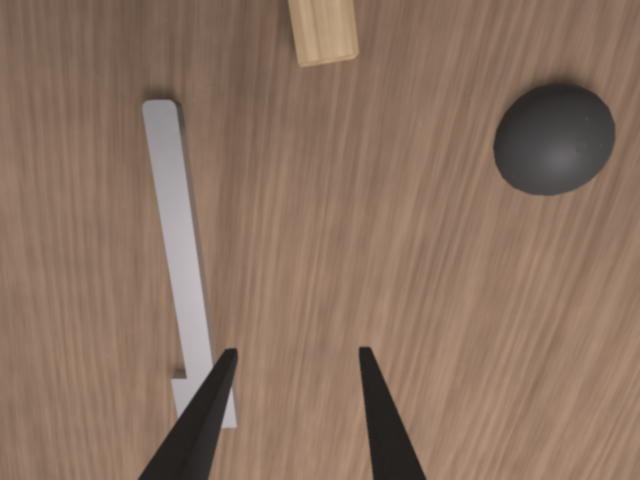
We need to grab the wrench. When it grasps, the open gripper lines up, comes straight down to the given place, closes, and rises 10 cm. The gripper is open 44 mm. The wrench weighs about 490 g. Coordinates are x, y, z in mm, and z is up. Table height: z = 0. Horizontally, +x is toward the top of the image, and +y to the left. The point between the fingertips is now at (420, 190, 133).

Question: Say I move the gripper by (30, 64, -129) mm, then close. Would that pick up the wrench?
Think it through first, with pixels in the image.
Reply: Open fingertips: (172, 193) and (241, 192)
Their height above the table: 4 mm
Way in: a finger hits the wrench at (169, 199).
Answer: No.
